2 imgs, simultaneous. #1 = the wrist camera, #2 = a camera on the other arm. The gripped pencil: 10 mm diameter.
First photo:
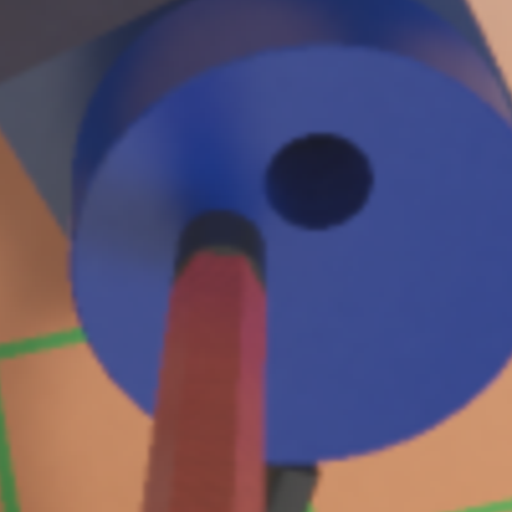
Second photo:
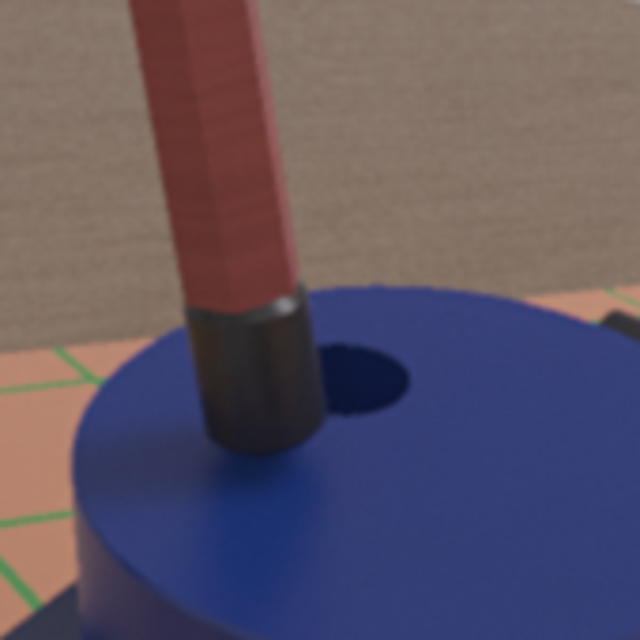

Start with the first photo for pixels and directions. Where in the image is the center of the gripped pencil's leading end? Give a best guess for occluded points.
(221, 248)
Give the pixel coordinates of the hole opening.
(318, 182)
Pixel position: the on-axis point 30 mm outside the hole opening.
(350, 323)
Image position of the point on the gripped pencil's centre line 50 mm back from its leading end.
(206, 453)
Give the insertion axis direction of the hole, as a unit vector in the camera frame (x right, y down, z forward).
[-0.01, -0.46, 0.89]
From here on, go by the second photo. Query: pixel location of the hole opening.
(340, 378)
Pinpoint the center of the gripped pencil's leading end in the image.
(267, 431)
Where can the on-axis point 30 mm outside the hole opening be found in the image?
(344, 58)
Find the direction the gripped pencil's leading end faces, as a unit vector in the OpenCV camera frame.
[0.21, 0.91, 0.36]
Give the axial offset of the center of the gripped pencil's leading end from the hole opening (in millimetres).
1.9 mm
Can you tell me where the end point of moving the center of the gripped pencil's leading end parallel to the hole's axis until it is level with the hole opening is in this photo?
(267, 451)
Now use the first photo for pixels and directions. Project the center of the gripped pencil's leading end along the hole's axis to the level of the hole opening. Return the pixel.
(220, 240)
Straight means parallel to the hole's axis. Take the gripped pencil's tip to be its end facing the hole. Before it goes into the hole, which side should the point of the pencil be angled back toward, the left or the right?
It should be angled back toward the left.
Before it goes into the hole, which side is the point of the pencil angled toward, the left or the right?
It's angled toward the right.
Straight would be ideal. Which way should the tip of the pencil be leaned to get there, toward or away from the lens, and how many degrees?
Toward the lens, 8.9°
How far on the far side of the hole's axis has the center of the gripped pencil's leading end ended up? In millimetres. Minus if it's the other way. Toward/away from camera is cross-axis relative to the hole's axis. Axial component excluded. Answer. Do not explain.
5.2
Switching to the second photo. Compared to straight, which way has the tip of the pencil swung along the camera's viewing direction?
Toward the camera
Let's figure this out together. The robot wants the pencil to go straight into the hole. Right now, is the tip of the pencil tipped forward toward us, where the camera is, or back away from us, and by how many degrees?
Forward toward us, 4.8 degrees.
